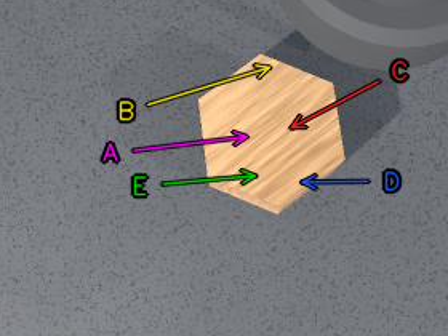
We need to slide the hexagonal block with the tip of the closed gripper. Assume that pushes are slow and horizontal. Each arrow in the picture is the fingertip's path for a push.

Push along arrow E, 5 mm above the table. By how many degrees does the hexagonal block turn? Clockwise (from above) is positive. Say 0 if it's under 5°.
-22
